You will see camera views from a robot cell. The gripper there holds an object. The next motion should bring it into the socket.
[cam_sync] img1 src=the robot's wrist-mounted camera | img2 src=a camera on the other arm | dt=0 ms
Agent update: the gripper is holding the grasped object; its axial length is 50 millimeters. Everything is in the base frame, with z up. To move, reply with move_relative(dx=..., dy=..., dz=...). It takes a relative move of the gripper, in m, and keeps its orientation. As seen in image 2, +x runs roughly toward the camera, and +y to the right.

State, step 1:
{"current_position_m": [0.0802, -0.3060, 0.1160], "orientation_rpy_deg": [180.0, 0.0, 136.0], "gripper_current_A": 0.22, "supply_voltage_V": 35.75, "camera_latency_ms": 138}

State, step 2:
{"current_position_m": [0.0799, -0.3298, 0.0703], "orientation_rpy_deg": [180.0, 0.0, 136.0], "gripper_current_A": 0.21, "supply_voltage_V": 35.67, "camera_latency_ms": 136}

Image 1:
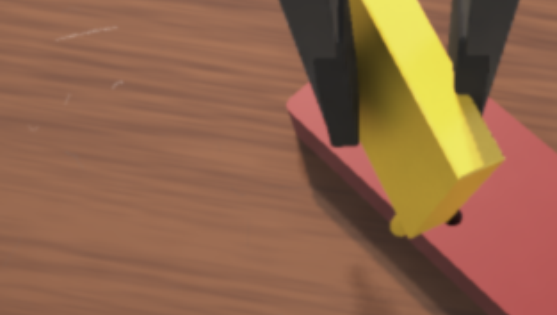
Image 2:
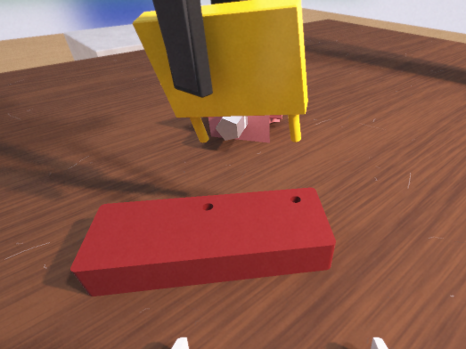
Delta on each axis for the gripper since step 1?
[-0.0003, -0.0238, -0.0457]

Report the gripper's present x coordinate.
0.0799 m
